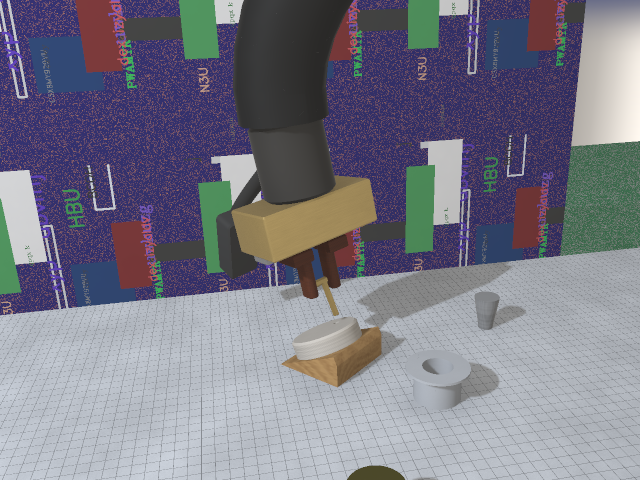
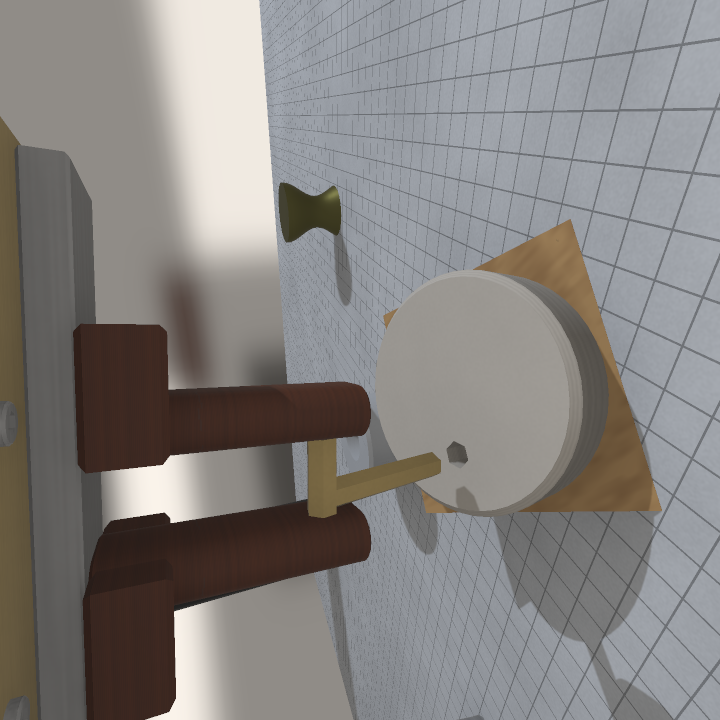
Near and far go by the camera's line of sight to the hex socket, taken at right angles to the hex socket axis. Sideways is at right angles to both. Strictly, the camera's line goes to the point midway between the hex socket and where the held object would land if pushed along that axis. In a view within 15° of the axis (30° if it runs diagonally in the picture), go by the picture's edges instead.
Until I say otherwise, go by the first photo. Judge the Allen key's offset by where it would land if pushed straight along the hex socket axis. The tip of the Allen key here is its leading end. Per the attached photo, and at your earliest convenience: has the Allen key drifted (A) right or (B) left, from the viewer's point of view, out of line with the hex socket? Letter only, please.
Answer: A
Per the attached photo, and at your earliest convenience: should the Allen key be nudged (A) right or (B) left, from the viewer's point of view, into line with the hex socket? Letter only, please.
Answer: B
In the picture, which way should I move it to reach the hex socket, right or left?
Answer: left
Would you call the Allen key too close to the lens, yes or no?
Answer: Yes
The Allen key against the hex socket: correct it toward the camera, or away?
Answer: away
